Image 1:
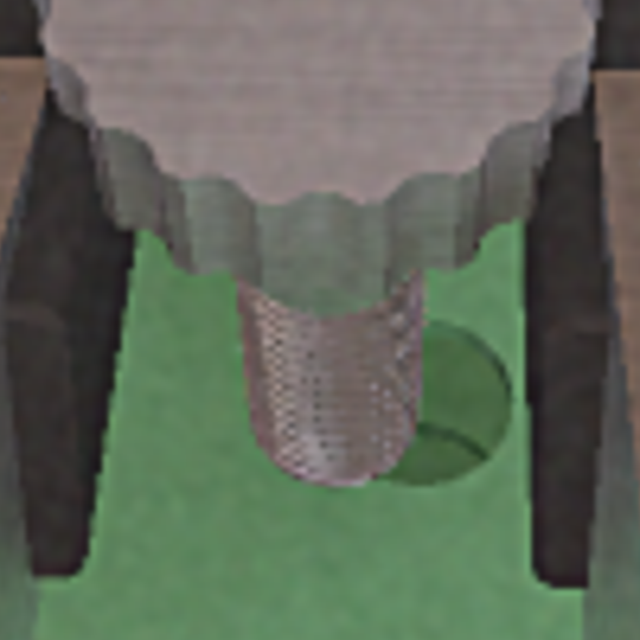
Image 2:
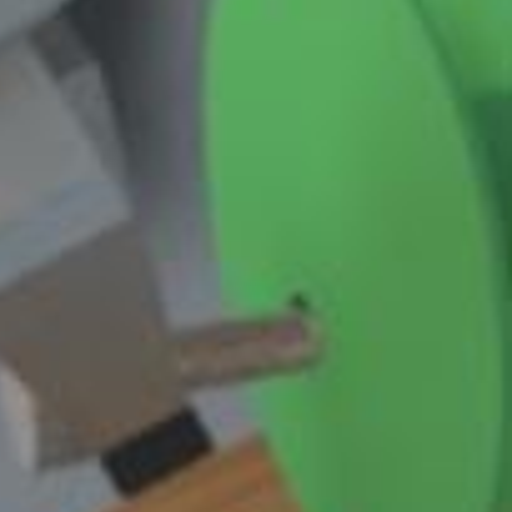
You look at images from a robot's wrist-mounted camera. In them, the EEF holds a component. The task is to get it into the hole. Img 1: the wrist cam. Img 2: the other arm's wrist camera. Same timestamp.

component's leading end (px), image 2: (307, 338)
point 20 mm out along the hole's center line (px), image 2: (177, 353)
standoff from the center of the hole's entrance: 0.14 cm
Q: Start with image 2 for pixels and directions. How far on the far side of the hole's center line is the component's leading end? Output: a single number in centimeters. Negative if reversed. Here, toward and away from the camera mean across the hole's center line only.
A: -0.49
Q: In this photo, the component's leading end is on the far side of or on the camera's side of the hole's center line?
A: camera's side
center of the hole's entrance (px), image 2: (303, 328)
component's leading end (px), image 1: (335, 414)
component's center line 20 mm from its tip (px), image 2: (178, 361)
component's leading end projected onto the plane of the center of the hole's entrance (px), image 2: (316, 336)
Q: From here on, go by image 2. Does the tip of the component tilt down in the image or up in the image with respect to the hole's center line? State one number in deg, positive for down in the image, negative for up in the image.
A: +1.3
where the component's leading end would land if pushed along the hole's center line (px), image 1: (335, 425)
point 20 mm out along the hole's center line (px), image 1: (420, 224)
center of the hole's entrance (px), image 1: (419, 400)
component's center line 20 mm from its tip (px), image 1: (328, 244)
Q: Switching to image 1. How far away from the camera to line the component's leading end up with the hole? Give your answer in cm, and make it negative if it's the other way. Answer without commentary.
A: +0.14
